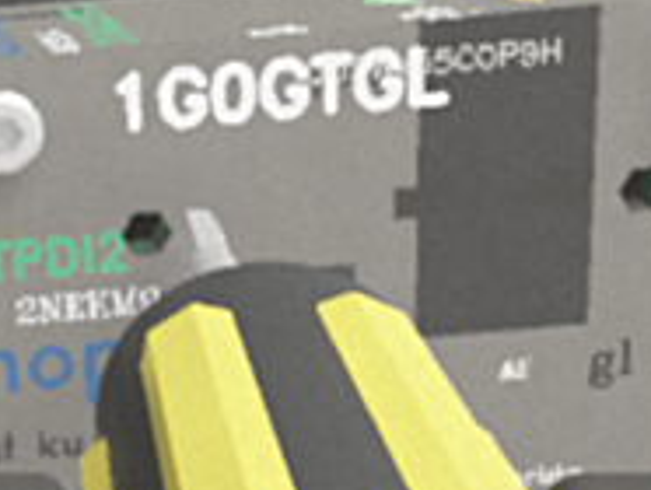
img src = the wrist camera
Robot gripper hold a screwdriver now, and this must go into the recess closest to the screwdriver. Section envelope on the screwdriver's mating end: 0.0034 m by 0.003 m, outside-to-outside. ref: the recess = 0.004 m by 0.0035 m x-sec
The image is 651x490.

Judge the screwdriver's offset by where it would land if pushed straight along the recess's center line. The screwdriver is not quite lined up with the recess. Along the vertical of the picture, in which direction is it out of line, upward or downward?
Upward
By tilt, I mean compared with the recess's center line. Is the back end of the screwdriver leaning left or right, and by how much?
Left, 8°
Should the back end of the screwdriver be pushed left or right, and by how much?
Right, 8°
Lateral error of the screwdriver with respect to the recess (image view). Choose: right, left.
Right
